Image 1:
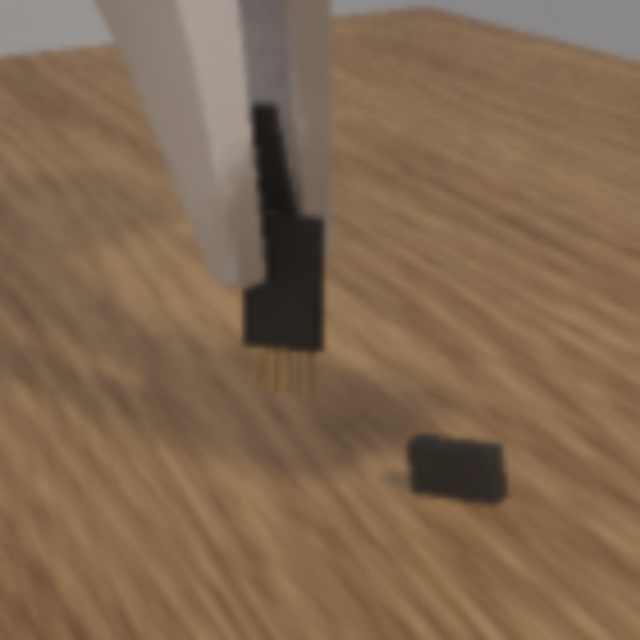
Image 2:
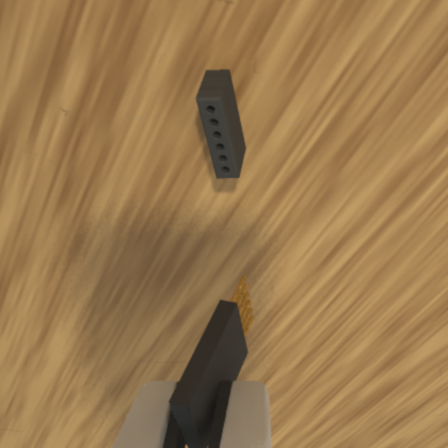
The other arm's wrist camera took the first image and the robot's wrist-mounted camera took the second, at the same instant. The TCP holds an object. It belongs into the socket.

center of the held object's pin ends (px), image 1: (282, 392)
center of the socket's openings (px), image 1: (453, 441)
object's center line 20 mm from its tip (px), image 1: (282, 279)
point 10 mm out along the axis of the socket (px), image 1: (446, 385)
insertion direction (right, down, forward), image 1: [0.06, 0.94, 0.34]
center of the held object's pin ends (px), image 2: (248, 297)
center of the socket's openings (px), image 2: (218, 141)
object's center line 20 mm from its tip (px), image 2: (211, 376)
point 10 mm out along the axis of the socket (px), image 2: (208, 176)
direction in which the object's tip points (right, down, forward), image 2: [0.22, -0.69, 0.69]
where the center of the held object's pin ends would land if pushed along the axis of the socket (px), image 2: (251, 280)
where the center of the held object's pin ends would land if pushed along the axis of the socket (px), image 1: (287, 419)
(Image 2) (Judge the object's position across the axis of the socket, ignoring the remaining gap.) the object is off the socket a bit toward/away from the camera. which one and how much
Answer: away, 34 mm
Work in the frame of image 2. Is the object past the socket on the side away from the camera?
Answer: Yes
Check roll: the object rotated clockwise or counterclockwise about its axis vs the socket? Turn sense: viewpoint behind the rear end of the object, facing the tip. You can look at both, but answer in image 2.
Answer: clockwise
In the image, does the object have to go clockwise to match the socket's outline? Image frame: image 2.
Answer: No.
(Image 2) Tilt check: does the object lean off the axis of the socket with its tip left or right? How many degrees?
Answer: 12 deg right
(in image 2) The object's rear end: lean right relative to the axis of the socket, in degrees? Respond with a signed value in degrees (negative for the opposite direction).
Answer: -12
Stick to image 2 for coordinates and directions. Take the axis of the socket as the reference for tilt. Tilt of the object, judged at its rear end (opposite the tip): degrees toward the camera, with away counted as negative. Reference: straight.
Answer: -5°
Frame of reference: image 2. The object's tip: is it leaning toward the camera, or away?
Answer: toward
